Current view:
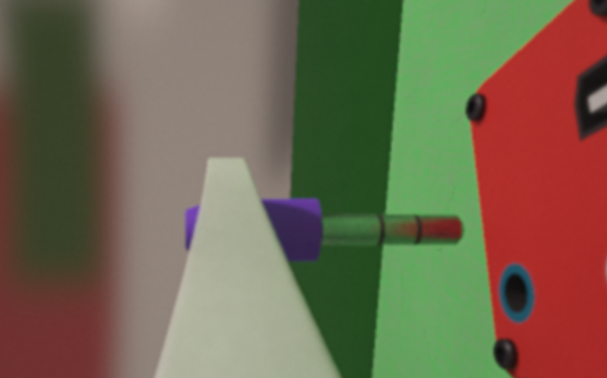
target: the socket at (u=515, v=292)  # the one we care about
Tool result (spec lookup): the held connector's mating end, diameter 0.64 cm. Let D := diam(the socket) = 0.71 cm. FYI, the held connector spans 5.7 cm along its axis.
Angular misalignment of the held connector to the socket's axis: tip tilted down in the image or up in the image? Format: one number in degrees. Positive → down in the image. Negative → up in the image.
0
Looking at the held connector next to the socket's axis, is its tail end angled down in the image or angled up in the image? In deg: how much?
0 degrees
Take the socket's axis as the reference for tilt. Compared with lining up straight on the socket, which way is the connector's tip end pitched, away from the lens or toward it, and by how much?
Toward the lens, 2°
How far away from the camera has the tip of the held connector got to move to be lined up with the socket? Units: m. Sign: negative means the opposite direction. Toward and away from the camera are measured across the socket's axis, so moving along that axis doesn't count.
-0.0163
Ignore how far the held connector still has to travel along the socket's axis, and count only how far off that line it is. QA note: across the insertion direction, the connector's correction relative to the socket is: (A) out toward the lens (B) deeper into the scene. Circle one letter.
A
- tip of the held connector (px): (459, 229)
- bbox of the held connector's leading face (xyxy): [454, 219, 464, 240]
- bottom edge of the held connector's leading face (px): (459, 240)
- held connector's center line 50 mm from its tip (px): (219, 229)
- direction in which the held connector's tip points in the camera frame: [1.00, 0.00, 0.00]
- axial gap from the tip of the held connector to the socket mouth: 0.0016 m
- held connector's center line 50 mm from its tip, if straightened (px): (219, 228)
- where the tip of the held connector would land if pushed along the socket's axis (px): (467, 229)
